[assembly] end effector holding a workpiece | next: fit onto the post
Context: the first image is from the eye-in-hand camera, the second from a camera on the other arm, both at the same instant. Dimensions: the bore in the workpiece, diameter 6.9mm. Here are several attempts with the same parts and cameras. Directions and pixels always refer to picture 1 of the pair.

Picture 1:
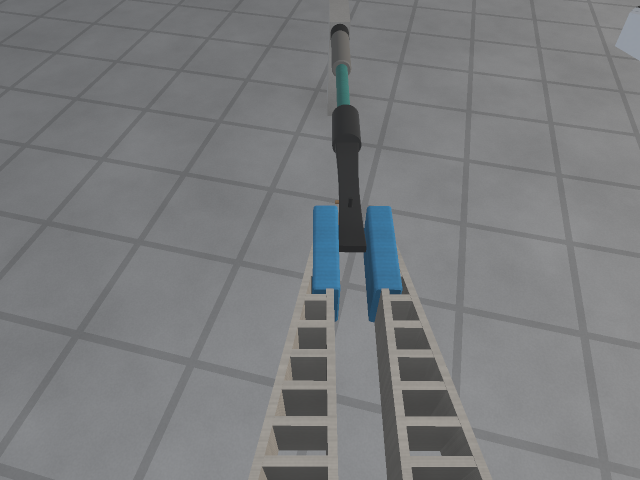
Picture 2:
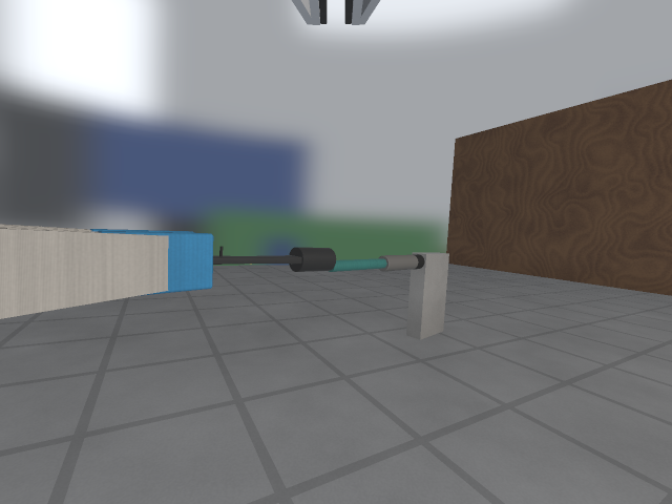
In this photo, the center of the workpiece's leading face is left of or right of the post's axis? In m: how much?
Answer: 0.0006 m right
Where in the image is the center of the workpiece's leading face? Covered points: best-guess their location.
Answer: (345, 116)
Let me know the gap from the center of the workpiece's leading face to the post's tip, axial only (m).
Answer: 0.0016

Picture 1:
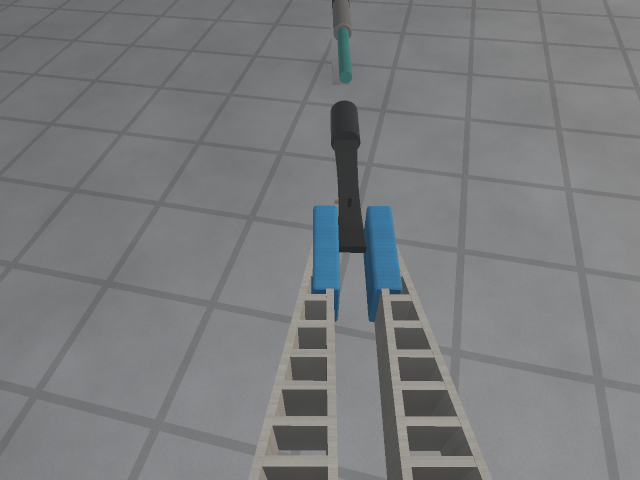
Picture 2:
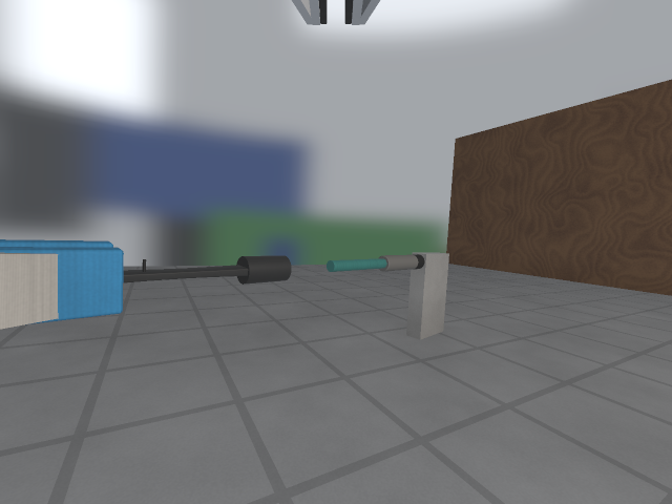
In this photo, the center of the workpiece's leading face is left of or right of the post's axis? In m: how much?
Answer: 0.0019 m left
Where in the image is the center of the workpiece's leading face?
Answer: (343, 112)
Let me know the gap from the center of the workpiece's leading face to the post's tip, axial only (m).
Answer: 0.0286
